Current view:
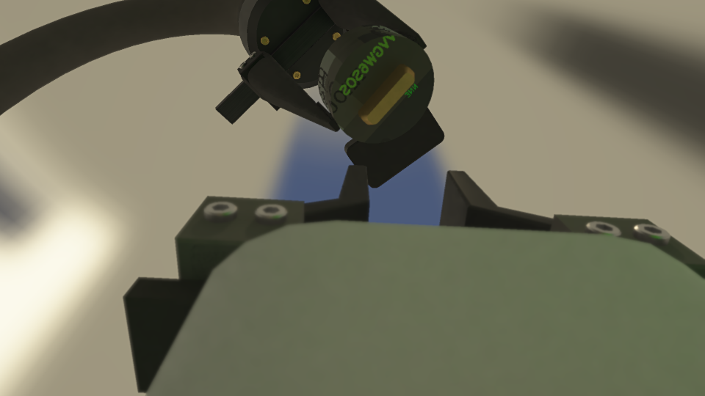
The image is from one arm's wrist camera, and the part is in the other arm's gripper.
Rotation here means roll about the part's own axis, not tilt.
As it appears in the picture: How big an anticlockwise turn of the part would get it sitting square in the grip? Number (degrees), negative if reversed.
-7
